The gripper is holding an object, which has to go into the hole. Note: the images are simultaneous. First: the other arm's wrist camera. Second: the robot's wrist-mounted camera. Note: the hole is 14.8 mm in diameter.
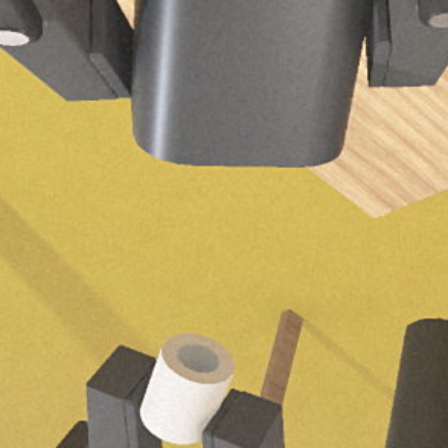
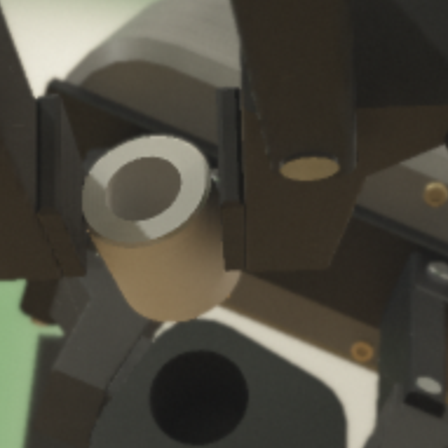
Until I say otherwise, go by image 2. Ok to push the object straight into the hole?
No. Swing the object's rear end 4.5° right and 12.5° closer to the camera, pivoting on its leading end. Move the object 0.003 m left and 0.001 m farther from the camera. Then guide it straight in.
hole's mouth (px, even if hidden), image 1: x=202, y=127
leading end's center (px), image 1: x=198, y=358
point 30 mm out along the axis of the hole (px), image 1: x=188, y=275
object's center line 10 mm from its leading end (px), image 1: x=183, y=399
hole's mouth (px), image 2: x=198, y=397
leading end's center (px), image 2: x=180, y=268
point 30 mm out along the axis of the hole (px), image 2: x=172, y=324
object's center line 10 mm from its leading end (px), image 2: x=156, y=216
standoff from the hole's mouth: 0.048 m
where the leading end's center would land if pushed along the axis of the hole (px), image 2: x=221, y=398
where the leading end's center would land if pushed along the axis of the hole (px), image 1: x=222, y=132
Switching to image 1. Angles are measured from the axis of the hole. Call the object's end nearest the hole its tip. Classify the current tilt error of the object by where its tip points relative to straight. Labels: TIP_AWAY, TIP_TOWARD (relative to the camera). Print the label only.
TIP_AWAY
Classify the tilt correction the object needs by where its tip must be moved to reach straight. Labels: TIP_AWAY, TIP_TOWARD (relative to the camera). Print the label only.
TIP_TOWARD
